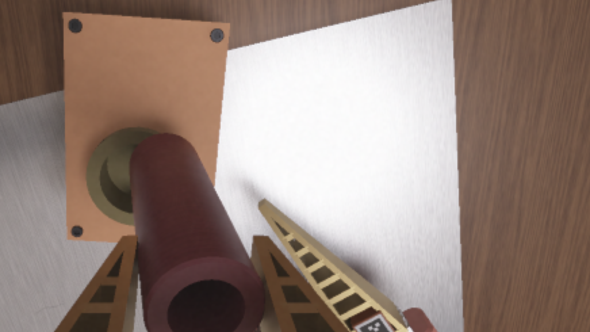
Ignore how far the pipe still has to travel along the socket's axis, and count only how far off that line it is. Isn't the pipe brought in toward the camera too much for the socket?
Yes
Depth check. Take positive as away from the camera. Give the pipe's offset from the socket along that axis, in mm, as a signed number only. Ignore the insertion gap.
-12.7
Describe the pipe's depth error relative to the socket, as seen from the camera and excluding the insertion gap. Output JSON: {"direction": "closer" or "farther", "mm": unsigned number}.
{"direction": "closer", "mm": 12.7}
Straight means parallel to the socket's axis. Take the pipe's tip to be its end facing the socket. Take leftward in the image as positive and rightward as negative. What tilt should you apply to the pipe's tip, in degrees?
-9°
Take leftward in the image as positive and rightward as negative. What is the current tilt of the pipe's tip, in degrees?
9°
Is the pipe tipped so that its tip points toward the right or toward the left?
Its tip points toward the left.
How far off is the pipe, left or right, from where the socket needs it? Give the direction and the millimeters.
11.6 mm right
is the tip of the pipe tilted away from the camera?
no
